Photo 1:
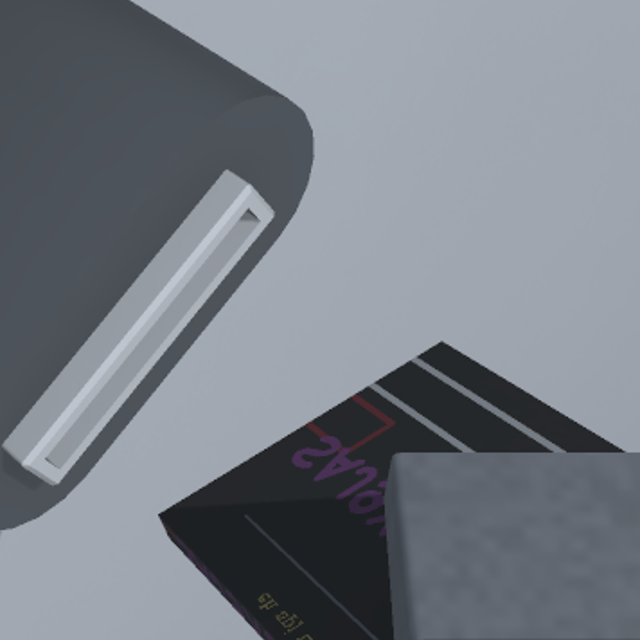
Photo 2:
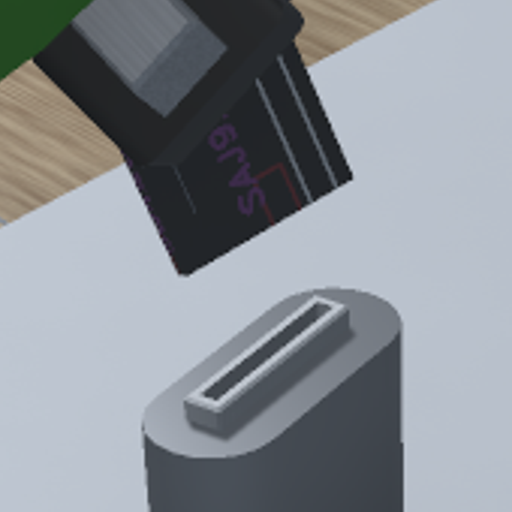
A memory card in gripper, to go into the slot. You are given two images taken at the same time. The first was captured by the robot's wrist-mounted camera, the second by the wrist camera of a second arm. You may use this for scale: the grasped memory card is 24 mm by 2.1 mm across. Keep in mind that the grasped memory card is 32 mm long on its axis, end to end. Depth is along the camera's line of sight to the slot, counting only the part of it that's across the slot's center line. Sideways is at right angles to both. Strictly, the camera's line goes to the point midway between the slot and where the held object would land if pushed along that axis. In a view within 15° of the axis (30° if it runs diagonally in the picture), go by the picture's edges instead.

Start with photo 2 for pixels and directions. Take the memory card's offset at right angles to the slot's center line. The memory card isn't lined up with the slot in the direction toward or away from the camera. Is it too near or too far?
Too far
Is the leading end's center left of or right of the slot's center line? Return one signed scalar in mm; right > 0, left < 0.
0.5
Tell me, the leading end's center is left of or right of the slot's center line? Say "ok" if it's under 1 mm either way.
ok
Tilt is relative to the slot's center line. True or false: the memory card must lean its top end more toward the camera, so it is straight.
True
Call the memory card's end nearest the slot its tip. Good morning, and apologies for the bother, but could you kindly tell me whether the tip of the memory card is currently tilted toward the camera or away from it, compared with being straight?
Toward
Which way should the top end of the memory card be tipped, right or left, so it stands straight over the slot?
It should be tipped right.
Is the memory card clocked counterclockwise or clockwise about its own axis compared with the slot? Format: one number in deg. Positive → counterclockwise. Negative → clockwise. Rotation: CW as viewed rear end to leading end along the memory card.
-22
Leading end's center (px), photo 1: (306, 436)
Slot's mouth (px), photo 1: (154, 338)
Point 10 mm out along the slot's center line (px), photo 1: (242, 408)
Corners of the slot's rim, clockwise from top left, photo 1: (248, 207), (260, 221), (59, 469), (44, 459)
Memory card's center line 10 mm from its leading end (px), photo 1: (376, 491)
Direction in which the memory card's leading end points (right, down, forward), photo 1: [-0.39, -0.26, 0.88]
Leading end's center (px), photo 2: (267, 227)
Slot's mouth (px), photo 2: (268, 349)
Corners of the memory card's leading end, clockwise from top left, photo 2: (178, 276), (345, 178), (354, 179), (186, 277)
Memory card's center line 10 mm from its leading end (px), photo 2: (231, 148)
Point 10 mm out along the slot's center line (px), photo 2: (264, 275)
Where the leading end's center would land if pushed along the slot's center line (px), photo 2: (272, 344)
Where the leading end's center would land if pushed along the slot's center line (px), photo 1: (163, 324)
